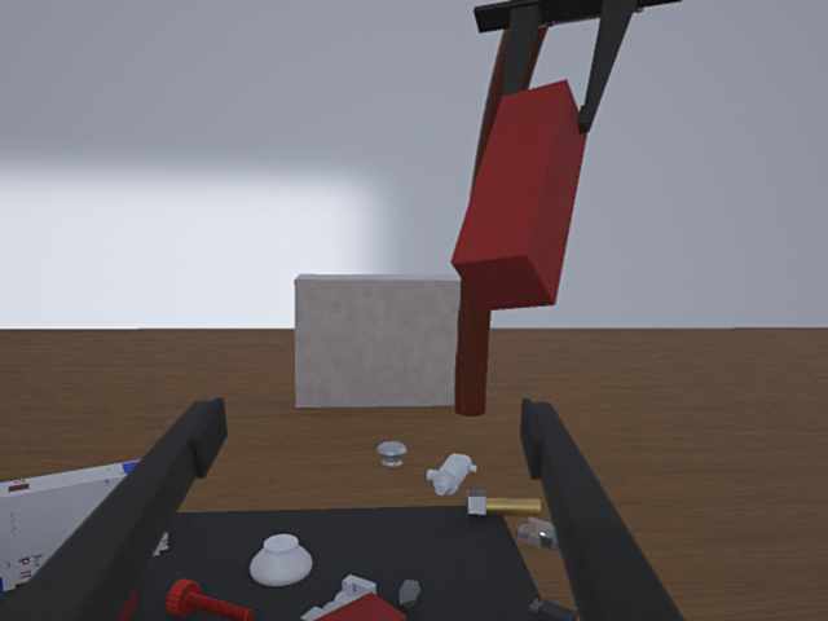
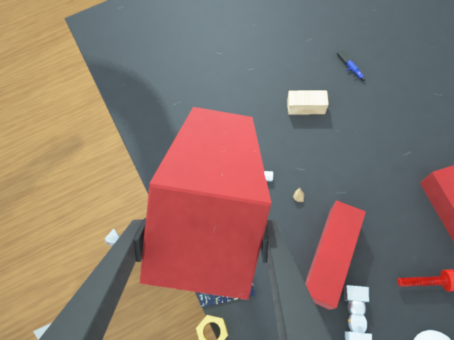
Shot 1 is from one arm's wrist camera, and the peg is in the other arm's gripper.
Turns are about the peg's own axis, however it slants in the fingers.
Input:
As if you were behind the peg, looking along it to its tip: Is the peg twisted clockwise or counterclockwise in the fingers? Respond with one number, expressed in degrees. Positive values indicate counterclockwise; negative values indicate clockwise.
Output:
-10
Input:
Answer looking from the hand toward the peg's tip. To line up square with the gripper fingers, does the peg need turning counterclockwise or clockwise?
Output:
Counterclockwise
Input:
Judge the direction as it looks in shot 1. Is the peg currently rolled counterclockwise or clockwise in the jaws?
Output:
Counterclockwise
